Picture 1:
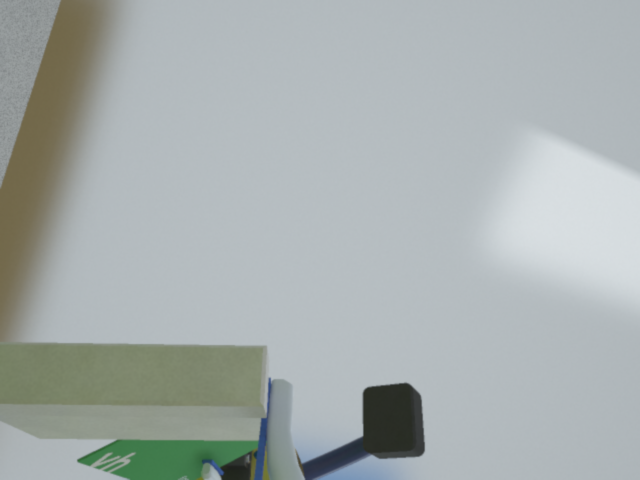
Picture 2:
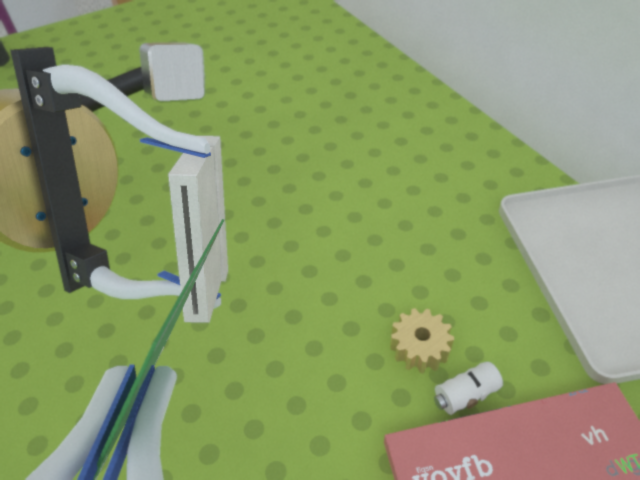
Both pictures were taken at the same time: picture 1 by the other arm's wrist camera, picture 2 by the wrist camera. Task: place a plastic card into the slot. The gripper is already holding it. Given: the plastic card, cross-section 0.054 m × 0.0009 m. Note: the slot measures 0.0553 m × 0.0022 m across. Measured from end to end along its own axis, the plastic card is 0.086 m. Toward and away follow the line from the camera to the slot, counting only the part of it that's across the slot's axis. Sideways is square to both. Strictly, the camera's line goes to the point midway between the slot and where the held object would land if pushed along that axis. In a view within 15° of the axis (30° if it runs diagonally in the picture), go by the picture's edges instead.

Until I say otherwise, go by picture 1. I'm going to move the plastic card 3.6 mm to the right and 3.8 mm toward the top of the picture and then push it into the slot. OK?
No. That move goes the wrong way. Tilt the plastic card's rear end 7° to the left, pivoting on its tip. Twist it 26° anticlockwise, as seen from its rear end. Move the plastic card 3.6 mm to the right and 3.8 mm toward the bottom of the picture. Then guide it straight in.
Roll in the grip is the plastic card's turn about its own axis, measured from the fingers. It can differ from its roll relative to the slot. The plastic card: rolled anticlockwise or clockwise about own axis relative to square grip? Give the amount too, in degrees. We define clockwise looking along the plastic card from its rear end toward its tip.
Clockwise, 26°
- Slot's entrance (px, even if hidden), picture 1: (157, 421)
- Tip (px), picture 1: (159, 420)
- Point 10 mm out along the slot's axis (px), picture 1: (165, 428)
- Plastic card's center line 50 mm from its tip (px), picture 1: (203, 448)
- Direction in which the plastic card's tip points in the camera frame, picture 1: [-0.09, -0.50, -0.86]
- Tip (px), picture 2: (193, 283)
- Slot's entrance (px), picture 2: (190, 253)
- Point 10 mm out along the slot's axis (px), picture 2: (184, 266)
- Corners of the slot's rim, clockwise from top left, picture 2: (180, 185), (186, 185), (198, 314), (193, 314)
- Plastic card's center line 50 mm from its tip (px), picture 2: (154, 356)
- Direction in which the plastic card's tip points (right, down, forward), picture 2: [-0.02, -0.34, 0.94]
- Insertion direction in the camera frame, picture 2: [-0.02, -0.45, 0.89]
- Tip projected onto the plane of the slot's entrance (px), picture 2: (200, 262)
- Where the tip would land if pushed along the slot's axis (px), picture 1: (146, 407)
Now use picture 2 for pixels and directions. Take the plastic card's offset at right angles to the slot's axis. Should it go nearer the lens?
Yes
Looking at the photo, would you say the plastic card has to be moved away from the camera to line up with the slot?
No
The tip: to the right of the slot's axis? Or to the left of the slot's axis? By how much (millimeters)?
Right, 4.9 mm
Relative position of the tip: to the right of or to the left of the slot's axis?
Right
